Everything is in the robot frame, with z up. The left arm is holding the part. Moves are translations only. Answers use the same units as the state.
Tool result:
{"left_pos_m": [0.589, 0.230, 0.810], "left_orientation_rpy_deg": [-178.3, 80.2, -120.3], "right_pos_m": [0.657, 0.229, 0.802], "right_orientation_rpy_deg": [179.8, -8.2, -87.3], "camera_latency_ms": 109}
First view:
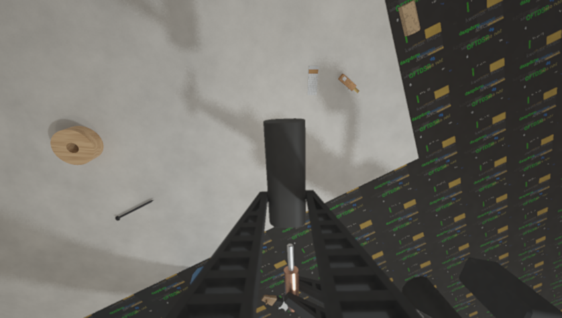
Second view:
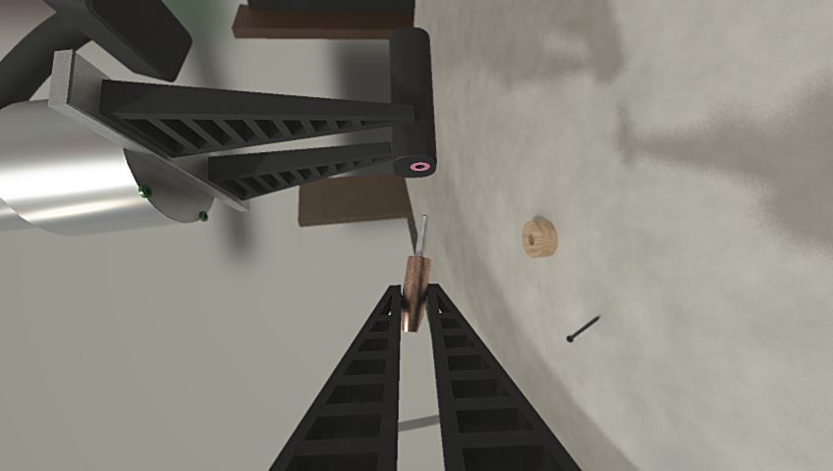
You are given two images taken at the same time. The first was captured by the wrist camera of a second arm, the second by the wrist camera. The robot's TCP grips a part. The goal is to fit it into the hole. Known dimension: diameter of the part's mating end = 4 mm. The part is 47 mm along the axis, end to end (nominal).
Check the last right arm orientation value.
[179.8, -8.2, -87.3]
